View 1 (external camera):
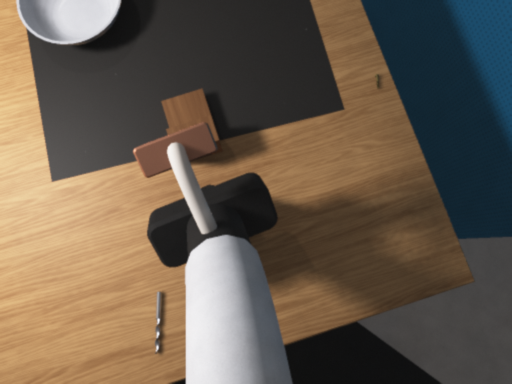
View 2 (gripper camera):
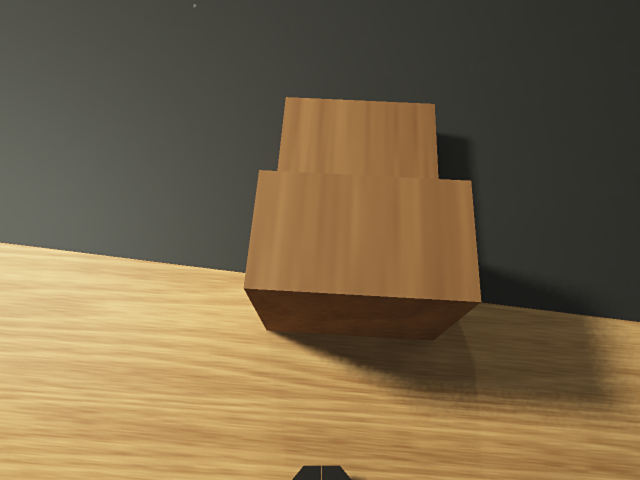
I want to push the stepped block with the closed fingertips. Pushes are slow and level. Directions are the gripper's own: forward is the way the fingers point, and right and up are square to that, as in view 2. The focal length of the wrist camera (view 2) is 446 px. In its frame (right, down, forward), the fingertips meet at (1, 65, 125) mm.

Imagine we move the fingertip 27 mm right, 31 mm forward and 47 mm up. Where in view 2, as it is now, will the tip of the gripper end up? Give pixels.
(401, 279)

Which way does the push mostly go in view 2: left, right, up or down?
up

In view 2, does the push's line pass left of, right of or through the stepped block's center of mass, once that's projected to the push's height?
Right of it

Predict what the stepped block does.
It slides, and turns counterclockwise by about 15° (seen from above).
